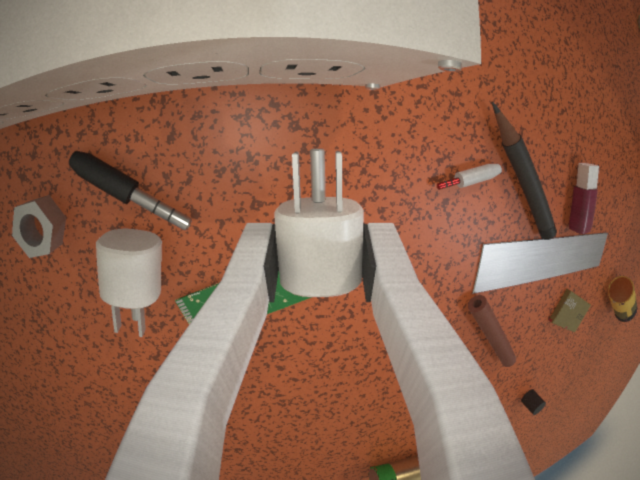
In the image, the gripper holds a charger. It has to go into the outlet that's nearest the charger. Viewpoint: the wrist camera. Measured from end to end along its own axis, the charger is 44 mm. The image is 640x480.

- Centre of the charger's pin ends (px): [317, 150]
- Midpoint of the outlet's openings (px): [310, 70]
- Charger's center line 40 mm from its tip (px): [320, 266]
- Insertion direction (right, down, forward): [0.00, -0.94, -0.34]
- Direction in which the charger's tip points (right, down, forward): [-0.03, -0.93, -0.36]
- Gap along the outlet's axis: 25.0 mm
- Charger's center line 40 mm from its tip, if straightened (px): [317, 267]
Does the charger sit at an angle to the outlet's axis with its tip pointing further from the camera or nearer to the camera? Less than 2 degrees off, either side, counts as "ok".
ok
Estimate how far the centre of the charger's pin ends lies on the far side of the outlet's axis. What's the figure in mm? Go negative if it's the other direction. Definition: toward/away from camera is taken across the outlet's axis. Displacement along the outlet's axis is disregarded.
1.5
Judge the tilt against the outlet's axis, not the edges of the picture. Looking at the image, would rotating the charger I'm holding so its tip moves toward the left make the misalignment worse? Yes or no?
Yes
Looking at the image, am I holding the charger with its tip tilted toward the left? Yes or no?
Yes
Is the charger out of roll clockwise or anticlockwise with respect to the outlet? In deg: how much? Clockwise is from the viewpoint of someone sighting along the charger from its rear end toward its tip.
Anticlockwise, 12.1 degrees
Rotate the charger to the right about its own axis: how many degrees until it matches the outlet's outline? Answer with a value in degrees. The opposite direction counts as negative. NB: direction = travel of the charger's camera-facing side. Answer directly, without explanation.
12.1
